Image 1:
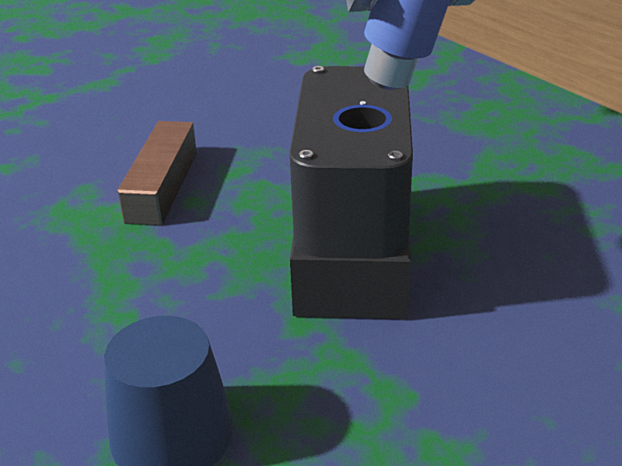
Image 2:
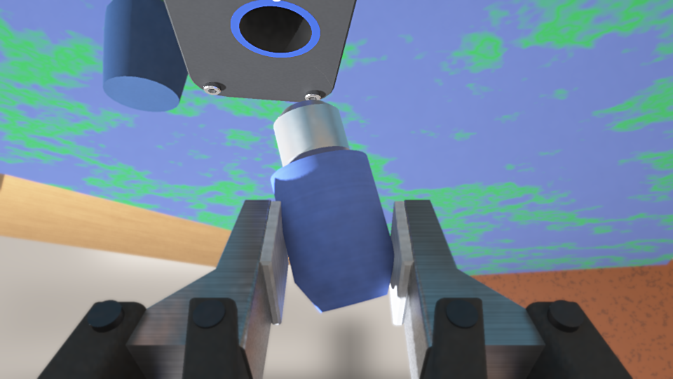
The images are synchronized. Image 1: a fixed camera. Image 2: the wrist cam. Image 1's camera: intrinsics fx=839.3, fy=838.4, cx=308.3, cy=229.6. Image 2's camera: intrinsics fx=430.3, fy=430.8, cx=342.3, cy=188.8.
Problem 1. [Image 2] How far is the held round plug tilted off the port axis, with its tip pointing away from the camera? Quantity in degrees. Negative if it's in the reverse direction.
-2
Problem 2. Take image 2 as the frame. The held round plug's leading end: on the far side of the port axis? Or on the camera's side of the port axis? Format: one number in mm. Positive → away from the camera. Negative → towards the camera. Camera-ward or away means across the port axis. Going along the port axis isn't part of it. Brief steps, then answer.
Image 2: tip at (304, 111), port at (275, 31)
Image 1: tip at (385, 81), port at (362, 118)
Let g be the gap along the axis, d the offset away from image 2's camera, and s the offset to the right in image 2
s ≈ 7.0 mm
In image 2 it looks 16.0 mm out along the axis: 0.8 g + 0.6 d - 0.03 s = 16.0
In image 1 it looks 11.3 mm out along the axis: 0.89 g - 0.46 d = 11.3
Solving: g = 15.8 mm, d = 6.0 mm
Answer: 6.0
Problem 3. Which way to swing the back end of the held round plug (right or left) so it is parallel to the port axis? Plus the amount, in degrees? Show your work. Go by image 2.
Tip at (304, 111)
30 mm back along its center line: (338, 241)
If it were straight, that would be at (300, 245)
The difference has a component of 38.0 px right
At about 4.88 px/mm, that's 38.0 / 4.88 = 7.8 mm
Its back end leans asin(7.8 / 30) = 15° that way, so its tip points left
Answer: 15 degrees left
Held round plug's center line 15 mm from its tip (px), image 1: (399, 38)
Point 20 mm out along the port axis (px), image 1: (362, 61)
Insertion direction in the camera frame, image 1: [0.03, 0.82, 0.57]
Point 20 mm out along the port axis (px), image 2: (271, 113)
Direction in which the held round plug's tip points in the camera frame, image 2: [-0.25, -0.94, 0.23]
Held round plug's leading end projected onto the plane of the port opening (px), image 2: (306, 50)
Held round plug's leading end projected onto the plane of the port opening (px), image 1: (384, 126)
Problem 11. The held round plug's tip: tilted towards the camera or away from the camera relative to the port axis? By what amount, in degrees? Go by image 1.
1 degree away
